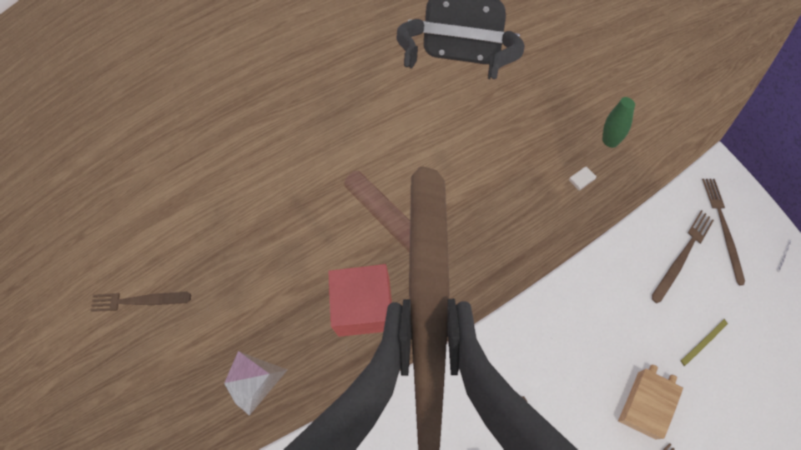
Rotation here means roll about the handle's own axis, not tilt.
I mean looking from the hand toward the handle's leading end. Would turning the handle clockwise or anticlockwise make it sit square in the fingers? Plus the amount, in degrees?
24° anticlockwise
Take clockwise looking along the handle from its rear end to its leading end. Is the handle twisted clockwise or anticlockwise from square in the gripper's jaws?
Clockwise
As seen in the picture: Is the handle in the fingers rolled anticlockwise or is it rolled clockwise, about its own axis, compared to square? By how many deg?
24° clockwise
